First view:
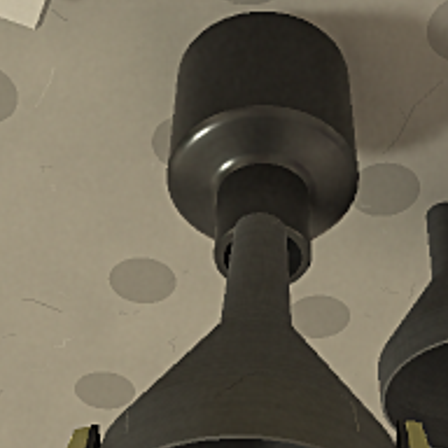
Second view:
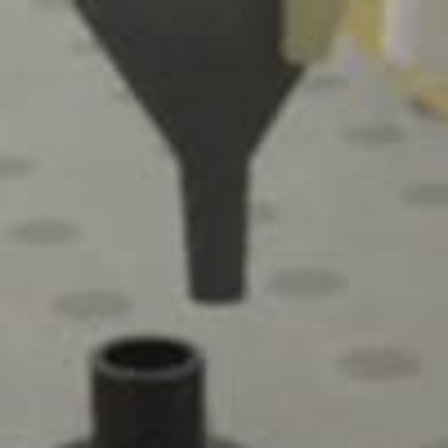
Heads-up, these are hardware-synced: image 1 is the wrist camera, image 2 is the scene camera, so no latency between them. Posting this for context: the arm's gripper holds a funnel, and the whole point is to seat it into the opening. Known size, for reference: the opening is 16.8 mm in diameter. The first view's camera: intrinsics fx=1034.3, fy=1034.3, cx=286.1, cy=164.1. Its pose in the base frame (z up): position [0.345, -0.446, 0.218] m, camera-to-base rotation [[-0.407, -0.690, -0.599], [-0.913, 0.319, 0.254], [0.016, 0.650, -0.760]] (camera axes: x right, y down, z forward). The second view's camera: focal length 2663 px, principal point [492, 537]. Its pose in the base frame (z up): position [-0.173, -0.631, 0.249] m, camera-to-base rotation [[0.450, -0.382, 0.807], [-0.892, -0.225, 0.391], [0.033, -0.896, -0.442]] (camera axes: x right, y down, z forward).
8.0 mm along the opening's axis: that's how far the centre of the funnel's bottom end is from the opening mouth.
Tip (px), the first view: [260, 232]
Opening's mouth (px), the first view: [262, 258]
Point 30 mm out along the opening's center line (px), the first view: [262, 370]
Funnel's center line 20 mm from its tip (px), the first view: [256, 307]
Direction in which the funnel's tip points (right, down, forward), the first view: [0.01, -0.65, 0.76]
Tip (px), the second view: [217, 296]
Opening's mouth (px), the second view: [147, 355]
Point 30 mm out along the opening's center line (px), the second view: [142, 197]
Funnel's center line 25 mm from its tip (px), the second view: [214, 164]
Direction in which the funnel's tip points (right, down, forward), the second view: [-0.02, 0.91, 0.42]
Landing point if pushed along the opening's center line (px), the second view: [218, 336]
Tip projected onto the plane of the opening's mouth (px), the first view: [260, 204]
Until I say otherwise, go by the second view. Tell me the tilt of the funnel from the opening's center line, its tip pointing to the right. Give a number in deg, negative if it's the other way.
+1
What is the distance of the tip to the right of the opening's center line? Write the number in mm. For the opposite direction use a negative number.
+13
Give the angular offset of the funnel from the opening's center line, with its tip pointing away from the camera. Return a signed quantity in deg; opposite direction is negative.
-2
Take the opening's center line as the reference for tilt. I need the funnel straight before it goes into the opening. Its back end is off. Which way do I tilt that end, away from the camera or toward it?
Toward the camera.
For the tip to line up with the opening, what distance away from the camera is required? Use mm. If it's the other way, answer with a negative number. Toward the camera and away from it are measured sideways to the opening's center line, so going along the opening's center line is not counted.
-9
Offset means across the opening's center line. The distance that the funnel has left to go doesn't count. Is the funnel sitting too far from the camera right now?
Yes
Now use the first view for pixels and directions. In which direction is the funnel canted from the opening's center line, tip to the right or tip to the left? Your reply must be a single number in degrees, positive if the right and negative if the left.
+2
